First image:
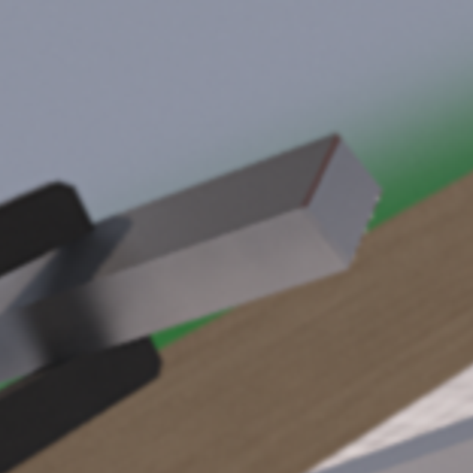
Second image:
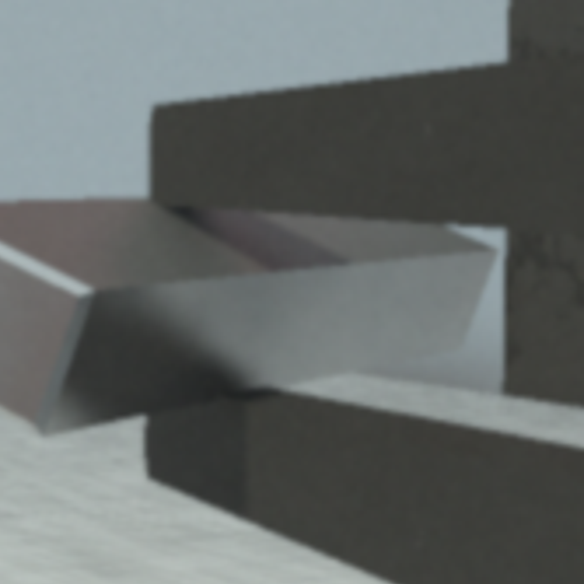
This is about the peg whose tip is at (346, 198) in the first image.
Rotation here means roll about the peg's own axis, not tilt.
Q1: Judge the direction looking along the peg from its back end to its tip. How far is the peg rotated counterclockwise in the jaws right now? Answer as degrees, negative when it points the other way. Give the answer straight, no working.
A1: -21
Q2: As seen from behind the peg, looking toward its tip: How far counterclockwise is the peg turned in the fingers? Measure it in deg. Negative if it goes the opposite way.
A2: -21
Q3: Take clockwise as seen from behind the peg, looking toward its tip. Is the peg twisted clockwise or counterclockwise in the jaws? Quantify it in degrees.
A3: 21° clockwise
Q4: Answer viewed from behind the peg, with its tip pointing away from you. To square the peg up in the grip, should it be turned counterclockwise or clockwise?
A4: Counterclockwise
